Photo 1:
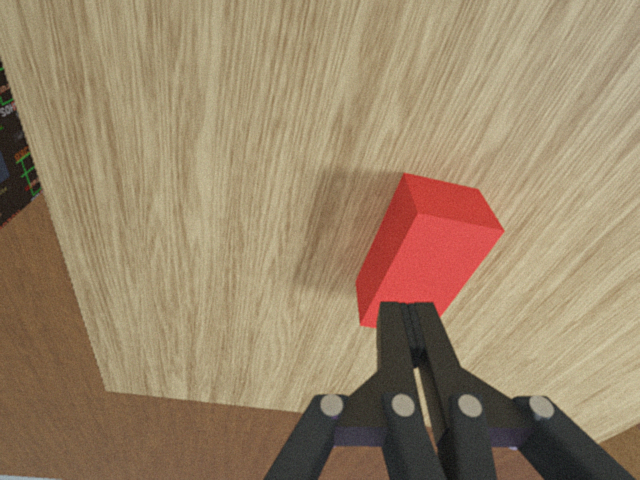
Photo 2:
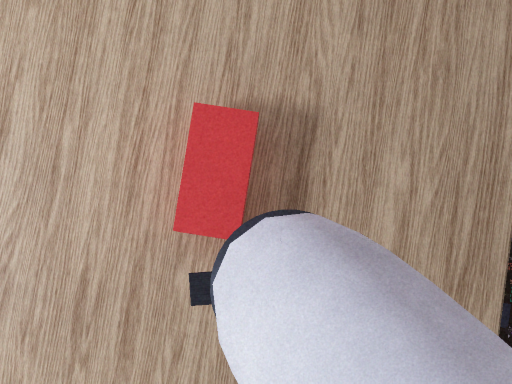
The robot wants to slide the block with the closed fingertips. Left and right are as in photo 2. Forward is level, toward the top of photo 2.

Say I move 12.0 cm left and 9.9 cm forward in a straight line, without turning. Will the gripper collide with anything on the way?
No.
